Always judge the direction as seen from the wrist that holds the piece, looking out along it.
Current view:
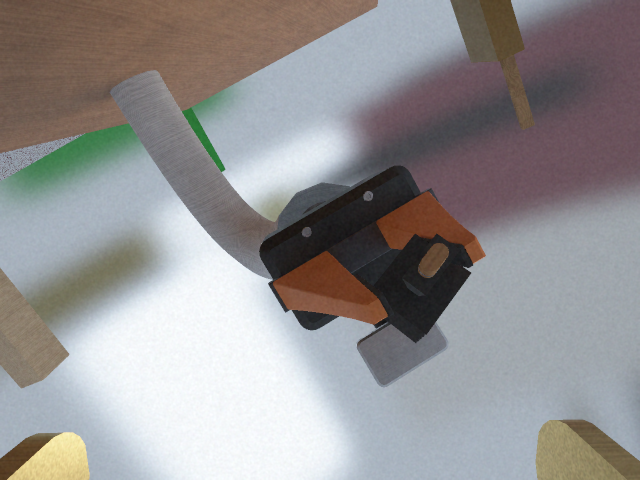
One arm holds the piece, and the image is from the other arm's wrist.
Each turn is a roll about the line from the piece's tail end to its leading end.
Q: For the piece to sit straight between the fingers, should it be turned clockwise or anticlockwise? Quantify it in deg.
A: anticlockwise, 21°
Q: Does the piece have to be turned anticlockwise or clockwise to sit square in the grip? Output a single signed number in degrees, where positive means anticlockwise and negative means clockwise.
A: +21
